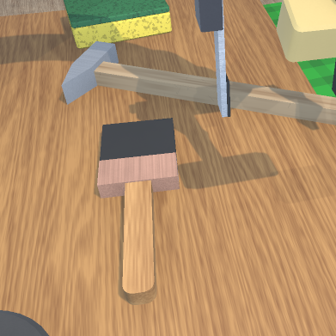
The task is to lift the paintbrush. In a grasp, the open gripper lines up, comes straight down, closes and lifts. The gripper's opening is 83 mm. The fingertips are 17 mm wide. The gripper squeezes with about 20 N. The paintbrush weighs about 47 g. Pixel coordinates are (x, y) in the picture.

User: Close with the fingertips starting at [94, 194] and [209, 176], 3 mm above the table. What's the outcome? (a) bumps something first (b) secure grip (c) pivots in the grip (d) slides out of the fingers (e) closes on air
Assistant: b
